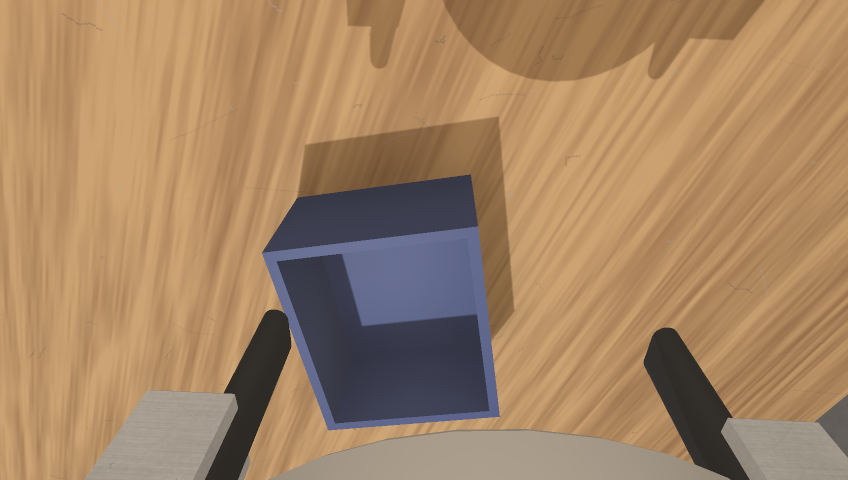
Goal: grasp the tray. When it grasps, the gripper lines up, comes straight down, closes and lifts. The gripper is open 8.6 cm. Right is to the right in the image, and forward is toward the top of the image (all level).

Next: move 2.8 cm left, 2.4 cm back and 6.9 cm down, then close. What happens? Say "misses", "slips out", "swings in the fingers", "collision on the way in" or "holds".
holds

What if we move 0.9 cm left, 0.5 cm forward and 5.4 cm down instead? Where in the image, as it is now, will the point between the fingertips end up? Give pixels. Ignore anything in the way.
(435, 218)

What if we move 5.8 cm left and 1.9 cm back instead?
(244, 386)
